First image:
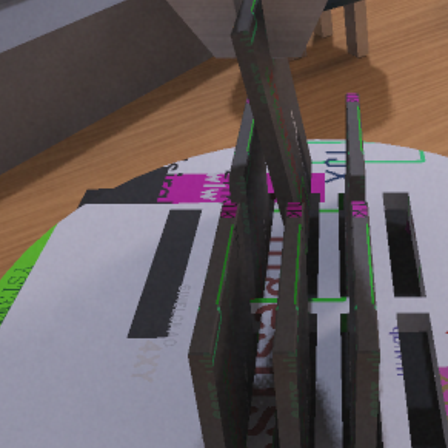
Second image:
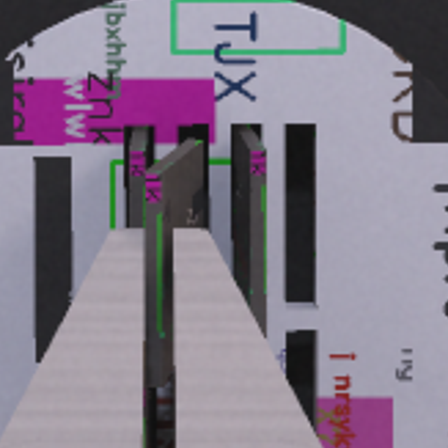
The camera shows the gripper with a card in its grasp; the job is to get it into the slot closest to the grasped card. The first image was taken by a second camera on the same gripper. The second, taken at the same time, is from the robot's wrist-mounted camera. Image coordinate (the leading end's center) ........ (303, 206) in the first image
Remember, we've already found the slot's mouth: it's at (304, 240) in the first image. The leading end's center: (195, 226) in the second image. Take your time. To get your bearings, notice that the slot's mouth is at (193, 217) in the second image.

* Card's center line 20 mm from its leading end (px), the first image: (272, 85)
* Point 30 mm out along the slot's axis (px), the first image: (297, 57)
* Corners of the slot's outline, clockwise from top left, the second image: (177, 124), (209, 124), (210, 309), (178, 309)
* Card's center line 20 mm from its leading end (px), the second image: (171, 257)
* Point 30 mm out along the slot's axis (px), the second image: (201, 263)
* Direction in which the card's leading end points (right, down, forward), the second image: [0.18, -0.02, 0.98]
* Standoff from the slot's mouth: 6.5 mm
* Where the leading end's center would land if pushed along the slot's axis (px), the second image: (194, 218)
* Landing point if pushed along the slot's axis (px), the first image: (304, 240)

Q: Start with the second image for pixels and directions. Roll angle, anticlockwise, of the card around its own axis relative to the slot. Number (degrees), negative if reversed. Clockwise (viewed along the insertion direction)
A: 0

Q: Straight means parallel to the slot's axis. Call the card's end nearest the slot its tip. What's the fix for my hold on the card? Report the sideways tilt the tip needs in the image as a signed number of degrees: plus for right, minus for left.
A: -10°

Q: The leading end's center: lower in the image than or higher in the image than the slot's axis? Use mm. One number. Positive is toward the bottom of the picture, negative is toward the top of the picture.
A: 0.2

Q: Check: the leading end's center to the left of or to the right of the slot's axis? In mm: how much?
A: 0.0 mm

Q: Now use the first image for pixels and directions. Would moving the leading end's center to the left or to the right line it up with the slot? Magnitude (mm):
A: 0.0 mm

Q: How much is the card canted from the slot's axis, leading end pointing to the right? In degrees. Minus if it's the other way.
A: 10
